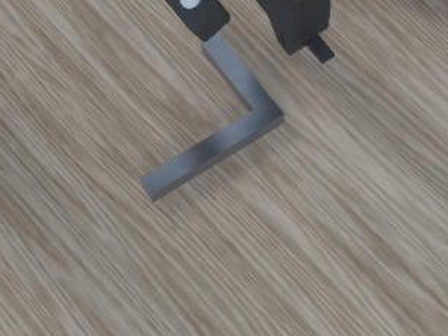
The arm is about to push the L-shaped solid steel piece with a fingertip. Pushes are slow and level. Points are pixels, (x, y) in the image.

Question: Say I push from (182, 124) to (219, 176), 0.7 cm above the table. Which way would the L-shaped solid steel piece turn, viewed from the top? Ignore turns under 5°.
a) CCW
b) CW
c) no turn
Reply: a
